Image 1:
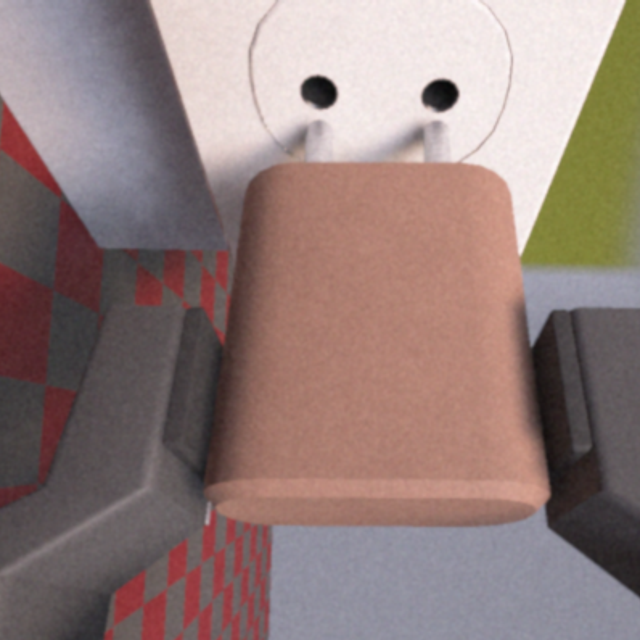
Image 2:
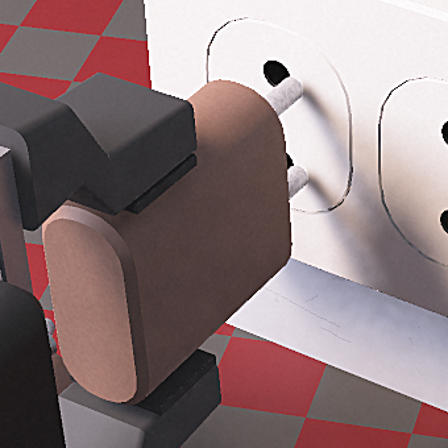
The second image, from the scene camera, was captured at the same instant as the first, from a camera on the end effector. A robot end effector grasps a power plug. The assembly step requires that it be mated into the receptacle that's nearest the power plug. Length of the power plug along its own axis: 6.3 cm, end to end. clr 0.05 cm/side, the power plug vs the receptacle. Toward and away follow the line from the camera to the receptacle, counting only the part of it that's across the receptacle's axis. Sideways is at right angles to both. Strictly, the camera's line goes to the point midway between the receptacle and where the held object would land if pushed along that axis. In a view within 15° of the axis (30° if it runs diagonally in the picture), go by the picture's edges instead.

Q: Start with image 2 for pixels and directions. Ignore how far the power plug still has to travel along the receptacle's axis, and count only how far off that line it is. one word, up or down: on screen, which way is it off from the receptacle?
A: down
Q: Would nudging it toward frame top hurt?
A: No
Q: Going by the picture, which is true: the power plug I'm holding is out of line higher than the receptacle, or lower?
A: lower
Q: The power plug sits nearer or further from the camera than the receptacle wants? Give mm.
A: Nearer, 3.3 mm.
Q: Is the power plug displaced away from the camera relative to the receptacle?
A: No
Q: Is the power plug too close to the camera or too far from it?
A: Too close
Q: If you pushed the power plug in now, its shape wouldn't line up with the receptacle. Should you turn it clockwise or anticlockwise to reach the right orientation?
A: Turn it clockwise.
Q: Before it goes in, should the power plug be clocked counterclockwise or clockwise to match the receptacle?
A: clockwise
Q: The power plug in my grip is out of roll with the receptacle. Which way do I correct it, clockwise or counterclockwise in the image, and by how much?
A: Clockwise, by 2°.
